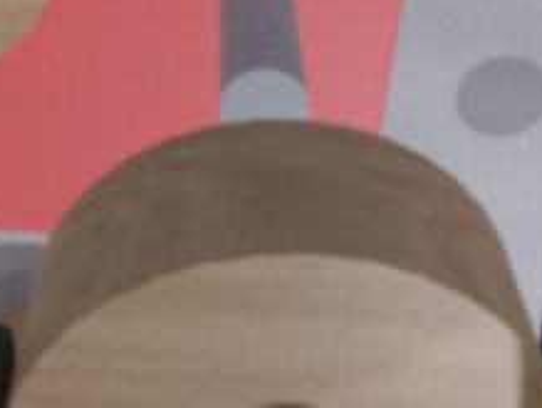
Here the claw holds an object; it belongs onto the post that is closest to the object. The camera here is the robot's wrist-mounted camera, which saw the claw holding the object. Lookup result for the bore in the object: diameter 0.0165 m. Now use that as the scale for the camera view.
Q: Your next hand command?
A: It's lined up and straight, so push it straight on.

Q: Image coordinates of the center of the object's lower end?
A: [272, 315]

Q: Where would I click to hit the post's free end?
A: [264, 107]

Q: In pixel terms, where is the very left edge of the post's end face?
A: [219, 110]

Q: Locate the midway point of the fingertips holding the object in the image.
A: [277, 387]

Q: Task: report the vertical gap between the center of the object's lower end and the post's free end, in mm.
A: 33.4

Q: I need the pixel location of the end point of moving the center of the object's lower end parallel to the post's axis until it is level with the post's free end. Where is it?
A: [258, 104]

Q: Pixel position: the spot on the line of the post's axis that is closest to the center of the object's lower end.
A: [280, 318]
